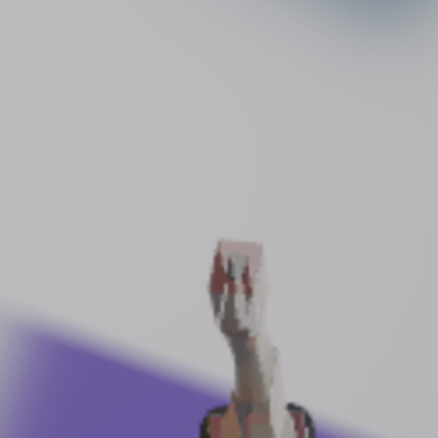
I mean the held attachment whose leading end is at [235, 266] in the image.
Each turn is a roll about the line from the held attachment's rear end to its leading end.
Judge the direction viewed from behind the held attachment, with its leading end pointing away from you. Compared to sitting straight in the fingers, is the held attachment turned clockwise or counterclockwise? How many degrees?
Counterclockwise, 13°
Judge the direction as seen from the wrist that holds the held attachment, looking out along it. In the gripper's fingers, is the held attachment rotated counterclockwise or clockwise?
Counterclockwise
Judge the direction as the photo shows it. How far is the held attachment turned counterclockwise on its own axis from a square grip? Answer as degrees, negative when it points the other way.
-13
